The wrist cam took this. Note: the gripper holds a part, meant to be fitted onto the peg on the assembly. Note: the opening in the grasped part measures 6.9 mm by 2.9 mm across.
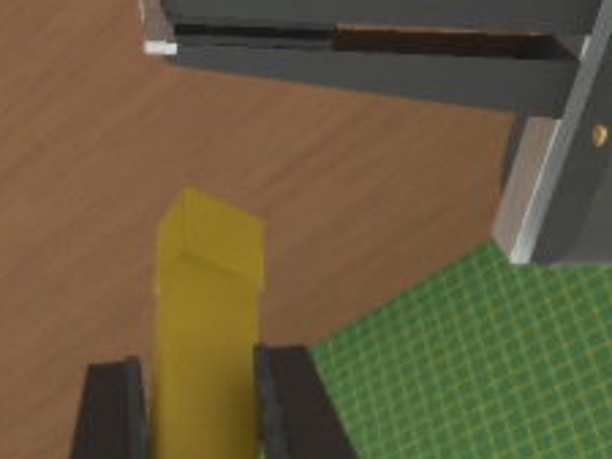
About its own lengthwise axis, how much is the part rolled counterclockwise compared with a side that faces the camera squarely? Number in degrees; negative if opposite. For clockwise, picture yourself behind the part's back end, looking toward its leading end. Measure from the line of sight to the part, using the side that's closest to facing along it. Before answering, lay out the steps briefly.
Across its leading end, its midline runs from (171, 206) to (247, 241)
Square to the camera, that would run from (166, 223) to (253, 225)
So it's rolled about 28° clockwise
Answer: -28

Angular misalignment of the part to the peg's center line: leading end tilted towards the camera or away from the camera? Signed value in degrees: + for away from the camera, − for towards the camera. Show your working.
If it were straight, the part would be seen about 32° from end-on
It's seen about 38° from end-on
Its back end leans 38 - 32 = 6° away from the camera, so its leading end points towards the camera
Answer: -6

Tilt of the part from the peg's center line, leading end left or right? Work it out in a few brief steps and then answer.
Leading end at (209, 224)
30 mm back along its center line: (206, 356)
If it were straight, that would be at (229, 337)
The difference has a component of 25.8 px left
At about 7.2 px/mm, that's 25.8 / 7.2 = 3.6 mm
Its back end leans asin(3.6 / 30) = 7° that way, so its leading end points right
Answer: right

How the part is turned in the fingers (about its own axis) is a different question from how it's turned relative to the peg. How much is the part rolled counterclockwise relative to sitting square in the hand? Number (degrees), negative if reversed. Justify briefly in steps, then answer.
Across its leading end, its midline runs from (171, 206) to (247, 241)
Square in the fingers, that would run from (166, 225) to (253, 223)
So it's rolled about 32° clockwise
Answer: -32

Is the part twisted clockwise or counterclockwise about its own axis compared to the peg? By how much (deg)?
clockwise, 22°

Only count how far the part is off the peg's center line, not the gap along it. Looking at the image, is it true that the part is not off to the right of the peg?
No

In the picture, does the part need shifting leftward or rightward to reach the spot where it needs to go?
It needs shifting leftward.

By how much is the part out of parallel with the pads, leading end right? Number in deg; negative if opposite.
+6

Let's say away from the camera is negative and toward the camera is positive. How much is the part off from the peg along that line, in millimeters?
-1.1 mm

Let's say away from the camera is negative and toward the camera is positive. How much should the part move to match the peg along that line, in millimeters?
+1.1 mm
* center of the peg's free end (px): (161, 47)
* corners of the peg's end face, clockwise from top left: (146, 41), (176, 43), (175, 54), (145, 52)
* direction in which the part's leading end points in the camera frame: [0.02, -0.72, 0.69]
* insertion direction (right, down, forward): [-0.09, -0.64, 0.77]
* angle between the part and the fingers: 11°
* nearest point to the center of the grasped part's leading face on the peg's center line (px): (185, 222)
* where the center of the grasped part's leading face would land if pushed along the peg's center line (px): (179, 50)
